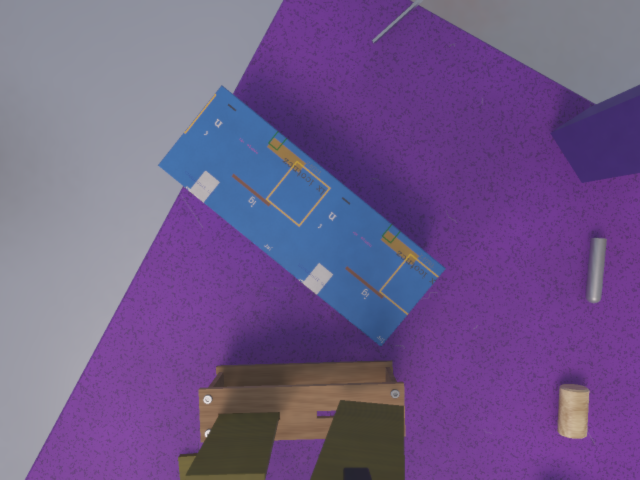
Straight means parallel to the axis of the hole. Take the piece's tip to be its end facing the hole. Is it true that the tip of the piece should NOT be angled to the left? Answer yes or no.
no

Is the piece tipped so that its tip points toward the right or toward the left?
Its tip points toward the right.

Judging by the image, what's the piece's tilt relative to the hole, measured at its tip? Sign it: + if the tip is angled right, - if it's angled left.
11°

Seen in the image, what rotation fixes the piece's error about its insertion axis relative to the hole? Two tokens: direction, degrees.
anticlockwise 2

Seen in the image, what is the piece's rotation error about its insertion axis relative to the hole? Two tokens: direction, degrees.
clockwise 2

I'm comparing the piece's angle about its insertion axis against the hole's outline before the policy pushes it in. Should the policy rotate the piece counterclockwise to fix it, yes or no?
Yes.

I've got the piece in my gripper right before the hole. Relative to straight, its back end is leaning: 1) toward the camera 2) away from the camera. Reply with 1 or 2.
1

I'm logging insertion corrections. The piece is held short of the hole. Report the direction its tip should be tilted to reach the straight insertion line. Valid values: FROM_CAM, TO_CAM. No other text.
TO_CAM

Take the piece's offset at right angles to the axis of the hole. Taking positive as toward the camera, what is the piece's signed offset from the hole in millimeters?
+7.2 mm

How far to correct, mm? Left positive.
14.1 mm

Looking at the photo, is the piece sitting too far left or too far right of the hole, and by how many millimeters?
Too far right, 14.1 mm

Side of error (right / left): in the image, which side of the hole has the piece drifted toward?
Right
